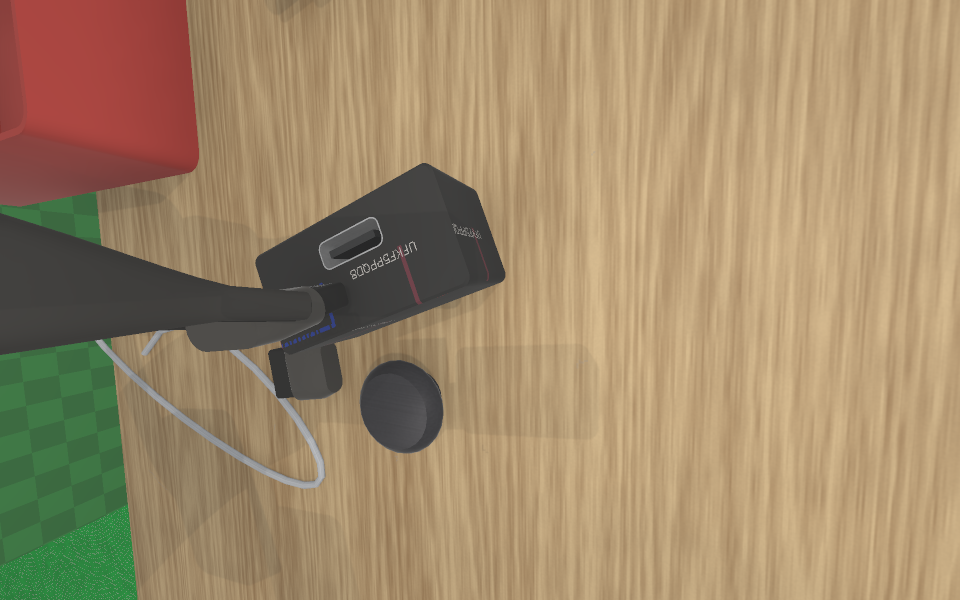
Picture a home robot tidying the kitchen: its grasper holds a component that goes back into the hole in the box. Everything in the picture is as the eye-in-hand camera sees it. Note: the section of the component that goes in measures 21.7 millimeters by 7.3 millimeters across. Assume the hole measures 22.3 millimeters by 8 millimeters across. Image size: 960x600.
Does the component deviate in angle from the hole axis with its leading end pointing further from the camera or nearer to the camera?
Further

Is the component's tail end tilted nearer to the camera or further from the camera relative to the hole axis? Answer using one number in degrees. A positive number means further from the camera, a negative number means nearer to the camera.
-4

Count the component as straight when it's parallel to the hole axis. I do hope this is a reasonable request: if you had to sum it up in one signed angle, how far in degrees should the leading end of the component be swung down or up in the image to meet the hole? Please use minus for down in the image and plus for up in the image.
-10°

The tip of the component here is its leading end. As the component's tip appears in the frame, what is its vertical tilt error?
Tip tilted up

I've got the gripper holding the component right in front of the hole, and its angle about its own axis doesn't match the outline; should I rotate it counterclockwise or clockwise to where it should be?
Rotate it 14° counterclockwise.

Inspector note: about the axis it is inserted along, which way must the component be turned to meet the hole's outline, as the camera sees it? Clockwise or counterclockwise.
counterclockwise

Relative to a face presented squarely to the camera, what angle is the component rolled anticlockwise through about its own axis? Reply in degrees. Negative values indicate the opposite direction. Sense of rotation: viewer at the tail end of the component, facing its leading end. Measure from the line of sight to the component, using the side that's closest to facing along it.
-10

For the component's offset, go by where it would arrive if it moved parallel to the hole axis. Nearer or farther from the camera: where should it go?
nearer

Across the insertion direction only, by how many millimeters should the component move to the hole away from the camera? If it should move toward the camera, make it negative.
-10 mm

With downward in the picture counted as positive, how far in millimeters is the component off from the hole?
+16 mm

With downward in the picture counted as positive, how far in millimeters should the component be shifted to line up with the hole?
-16 mm

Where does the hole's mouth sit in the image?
(349, 244)

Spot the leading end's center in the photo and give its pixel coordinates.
(317, 297)

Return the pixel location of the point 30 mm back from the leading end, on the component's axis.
(221, 331)

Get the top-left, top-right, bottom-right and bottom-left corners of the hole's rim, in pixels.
(318, 245), (374, 215), (383, 242), (326, 270)

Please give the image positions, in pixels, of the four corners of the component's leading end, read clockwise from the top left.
(285, 289), (344, 281), (350, 305), (292, 312)

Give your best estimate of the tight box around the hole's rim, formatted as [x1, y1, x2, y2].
[318, 215, 383, 270]

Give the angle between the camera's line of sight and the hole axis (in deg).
41 degrees

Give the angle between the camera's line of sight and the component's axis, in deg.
44 degrees

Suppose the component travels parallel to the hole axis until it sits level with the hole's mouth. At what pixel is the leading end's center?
(324, 296)
